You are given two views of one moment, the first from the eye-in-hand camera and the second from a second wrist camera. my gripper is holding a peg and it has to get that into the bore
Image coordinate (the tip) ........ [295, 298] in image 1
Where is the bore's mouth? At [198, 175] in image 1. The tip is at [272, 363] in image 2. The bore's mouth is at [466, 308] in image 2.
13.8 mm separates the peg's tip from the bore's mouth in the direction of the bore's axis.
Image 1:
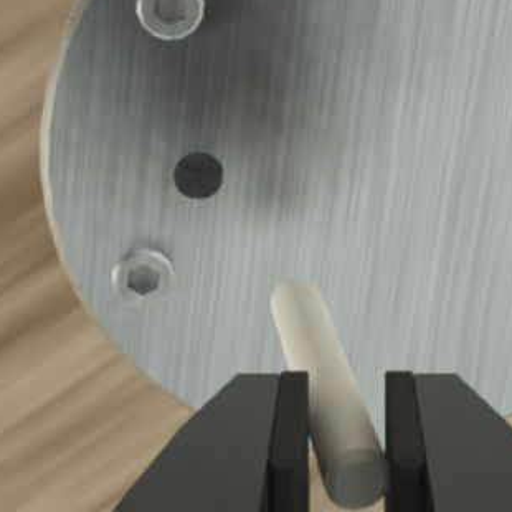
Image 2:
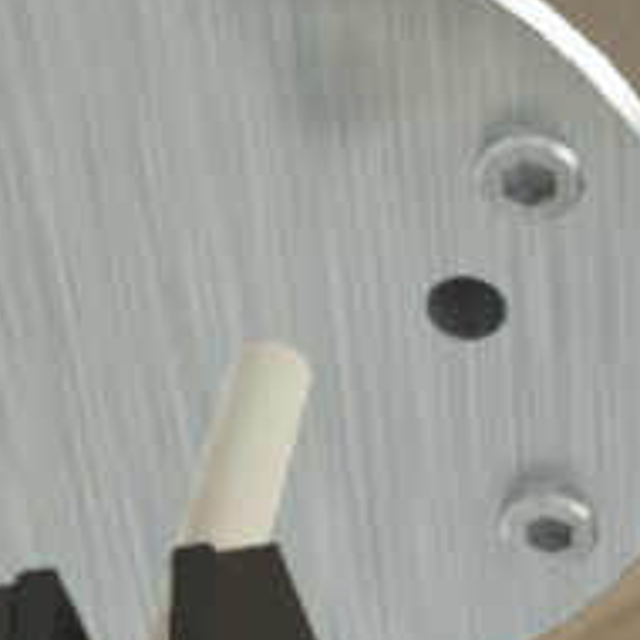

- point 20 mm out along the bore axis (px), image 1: [202, 250]
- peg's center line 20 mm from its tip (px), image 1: [329, 397]
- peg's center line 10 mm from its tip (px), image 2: [238, 485]
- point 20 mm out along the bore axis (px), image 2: [432, 528]
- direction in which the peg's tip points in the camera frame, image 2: [0.23, -0.62, 0.75]
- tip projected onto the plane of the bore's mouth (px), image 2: [306, 221]
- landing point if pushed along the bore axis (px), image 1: [282, 243]
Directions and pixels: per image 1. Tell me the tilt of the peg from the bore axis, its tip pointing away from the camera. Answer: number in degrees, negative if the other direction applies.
2
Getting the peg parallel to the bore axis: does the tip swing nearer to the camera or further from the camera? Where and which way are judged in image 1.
nearer
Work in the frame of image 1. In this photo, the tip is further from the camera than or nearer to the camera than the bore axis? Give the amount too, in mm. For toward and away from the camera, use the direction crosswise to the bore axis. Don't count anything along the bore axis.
8.9 mm further
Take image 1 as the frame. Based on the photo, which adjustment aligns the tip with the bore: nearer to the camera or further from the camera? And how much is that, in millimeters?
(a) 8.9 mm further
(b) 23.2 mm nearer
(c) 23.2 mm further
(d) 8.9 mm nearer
d
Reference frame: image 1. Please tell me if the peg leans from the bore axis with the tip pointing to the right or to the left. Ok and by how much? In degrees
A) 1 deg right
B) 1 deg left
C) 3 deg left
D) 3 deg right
C
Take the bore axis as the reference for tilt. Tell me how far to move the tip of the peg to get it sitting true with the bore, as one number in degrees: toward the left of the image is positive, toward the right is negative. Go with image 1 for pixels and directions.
-3°
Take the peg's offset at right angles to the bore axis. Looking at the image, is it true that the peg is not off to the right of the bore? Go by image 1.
No
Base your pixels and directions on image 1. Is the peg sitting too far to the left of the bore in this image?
No
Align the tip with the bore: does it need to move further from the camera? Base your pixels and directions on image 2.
yes
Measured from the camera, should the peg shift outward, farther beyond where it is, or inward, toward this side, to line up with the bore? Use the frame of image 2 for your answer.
Outward
